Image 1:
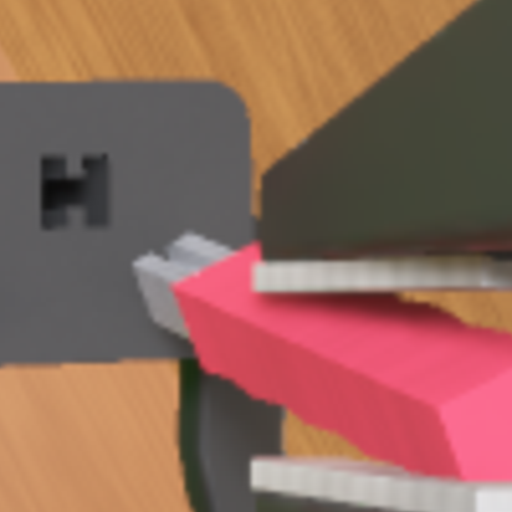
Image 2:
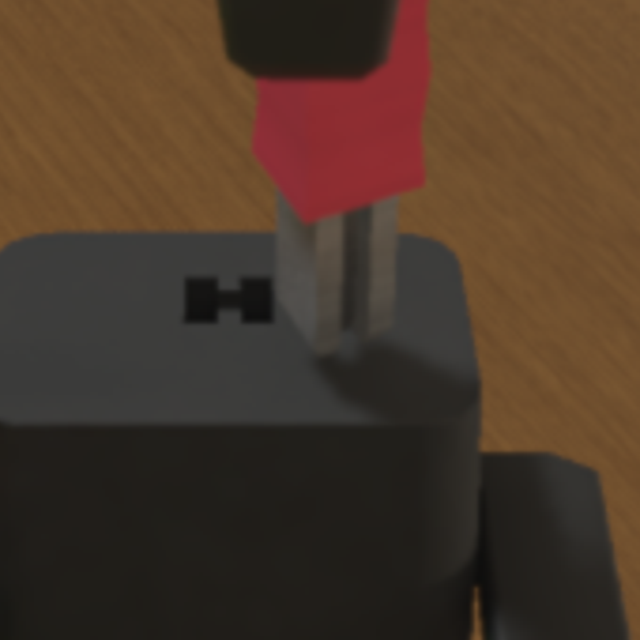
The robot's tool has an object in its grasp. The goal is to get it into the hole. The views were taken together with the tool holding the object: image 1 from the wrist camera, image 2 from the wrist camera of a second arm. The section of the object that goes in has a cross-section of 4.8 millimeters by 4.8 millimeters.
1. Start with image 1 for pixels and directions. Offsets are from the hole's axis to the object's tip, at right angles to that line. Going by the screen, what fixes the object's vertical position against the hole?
Bring it higher
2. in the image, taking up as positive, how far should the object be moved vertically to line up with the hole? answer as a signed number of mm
+6 mm
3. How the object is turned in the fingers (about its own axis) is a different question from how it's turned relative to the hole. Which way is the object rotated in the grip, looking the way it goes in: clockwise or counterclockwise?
counterclockwise
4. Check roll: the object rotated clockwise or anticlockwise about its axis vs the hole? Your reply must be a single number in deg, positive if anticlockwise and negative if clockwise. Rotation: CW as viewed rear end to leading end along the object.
24.8
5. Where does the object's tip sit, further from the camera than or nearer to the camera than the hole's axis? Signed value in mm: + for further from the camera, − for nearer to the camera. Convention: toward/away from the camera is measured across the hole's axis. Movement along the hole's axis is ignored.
5
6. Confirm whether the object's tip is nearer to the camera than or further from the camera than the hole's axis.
Further
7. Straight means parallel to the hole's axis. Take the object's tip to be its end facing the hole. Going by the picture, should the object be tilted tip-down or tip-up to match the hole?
tip-down
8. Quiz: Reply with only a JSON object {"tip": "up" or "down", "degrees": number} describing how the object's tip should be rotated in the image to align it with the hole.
{"tip": "down", "degrees": 11.6}
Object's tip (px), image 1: (166, 275)
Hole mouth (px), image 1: (75, 192)
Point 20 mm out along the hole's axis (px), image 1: (195, 175)
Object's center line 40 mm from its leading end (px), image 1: (464, 409)
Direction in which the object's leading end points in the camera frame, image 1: [-0.19, -0.22, 0.96]
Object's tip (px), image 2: (334, 324)
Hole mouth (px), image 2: (229, 300)
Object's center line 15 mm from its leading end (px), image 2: (338, 108)
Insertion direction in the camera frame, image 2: [0.00, 0.95, 0.31]
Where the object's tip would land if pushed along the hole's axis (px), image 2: (333, 359)
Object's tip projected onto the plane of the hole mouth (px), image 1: (153, 275)
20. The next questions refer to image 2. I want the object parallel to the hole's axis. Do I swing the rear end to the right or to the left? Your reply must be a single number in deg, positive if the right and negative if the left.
0.0
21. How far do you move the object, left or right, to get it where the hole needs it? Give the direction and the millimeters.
6 mm left
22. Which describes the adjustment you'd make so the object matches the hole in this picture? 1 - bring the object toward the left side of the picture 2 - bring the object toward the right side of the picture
1
